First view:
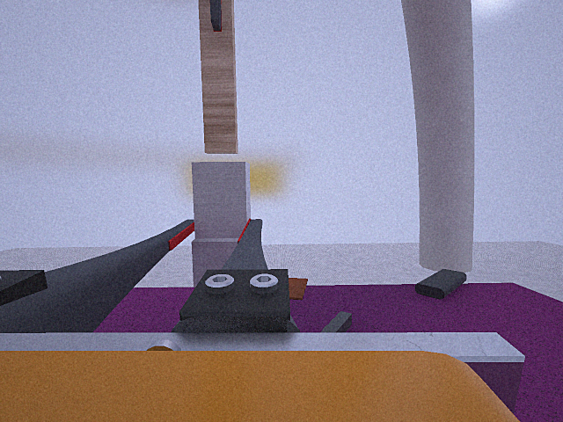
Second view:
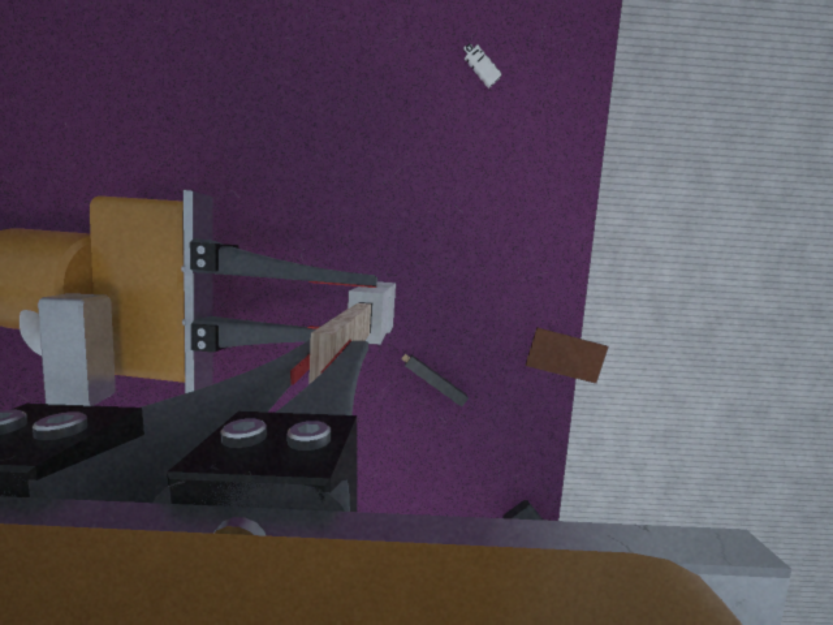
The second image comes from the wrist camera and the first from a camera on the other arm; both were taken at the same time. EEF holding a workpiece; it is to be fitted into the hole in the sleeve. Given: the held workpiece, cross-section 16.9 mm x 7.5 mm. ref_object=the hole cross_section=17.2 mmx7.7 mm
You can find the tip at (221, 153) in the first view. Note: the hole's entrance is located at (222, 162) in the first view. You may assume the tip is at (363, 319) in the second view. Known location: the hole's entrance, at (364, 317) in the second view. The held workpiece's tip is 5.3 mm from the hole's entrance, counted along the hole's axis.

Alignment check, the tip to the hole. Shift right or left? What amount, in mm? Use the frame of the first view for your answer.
0 mm
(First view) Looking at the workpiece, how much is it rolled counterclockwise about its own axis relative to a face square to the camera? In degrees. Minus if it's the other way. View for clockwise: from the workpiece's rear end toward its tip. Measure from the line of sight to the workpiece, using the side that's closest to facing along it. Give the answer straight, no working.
-12.1
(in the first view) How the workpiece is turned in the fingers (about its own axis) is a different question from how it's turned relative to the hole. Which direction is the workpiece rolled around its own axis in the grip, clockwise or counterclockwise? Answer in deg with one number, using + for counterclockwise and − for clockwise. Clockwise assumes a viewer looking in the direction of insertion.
-2.7
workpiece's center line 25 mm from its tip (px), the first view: (220, 106)
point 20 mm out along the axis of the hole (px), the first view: (221, 125)
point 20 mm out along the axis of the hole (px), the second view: (358, 323)
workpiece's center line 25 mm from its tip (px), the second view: (355, 326)
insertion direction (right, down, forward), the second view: [0.03, -0.14, 0.99]
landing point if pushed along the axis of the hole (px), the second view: (364, 317)
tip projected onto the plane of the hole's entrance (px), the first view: (222, 162)
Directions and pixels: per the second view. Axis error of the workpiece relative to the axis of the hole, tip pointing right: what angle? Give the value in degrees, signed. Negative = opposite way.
0.0
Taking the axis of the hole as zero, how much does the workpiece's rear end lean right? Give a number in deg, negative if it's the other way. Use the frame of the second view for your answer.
0.0
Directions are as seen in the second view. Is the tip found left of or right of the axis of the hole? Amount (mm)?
0 mm
